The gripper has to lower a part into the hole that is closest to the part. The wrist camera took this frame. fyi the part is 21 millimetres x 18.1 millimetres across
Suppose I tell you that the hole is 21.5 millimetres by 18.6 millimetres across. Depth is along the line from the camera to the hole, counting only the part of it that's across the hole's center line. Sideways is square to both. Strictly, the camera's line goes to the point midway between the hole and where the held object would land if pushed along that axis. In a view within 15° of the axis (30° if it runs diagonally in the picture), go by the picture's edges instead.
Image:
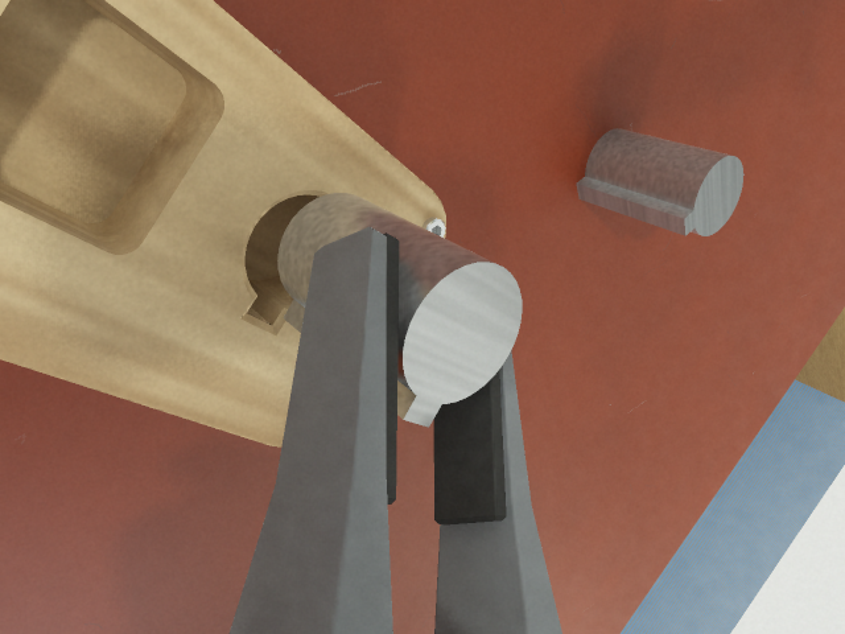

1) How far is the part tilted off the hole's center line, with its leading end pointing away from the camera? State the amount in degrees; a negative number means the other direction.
0
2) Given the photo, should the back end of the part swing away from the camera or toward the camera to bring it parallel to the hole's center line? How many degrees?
0°
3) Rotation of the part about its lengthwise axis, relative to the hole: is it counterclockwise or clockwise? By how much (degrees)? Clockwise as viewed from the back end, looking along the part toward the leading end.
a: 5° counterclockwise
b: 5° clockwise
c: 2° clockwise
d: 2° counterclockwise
a
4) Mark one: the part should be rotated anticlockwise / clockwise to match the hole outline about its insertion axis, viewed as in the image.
clockwise
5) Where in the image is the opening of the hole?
(304, 255)
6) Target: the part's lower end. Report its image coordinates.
(333, 252)
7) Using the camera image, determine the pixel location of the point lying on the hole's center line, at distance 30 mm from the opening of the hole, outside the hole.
(419, 333)
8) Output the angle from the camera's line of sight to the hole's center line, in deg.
34°
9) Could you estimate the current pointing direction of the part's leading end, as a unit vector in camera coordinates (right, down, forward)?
[-0.60, -0.38, 0.70]
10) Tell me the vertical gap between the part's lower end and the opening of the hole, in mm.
6.5 mm
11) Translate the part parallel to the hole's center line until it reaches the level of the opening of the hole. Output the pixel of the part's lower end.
(312, 239)
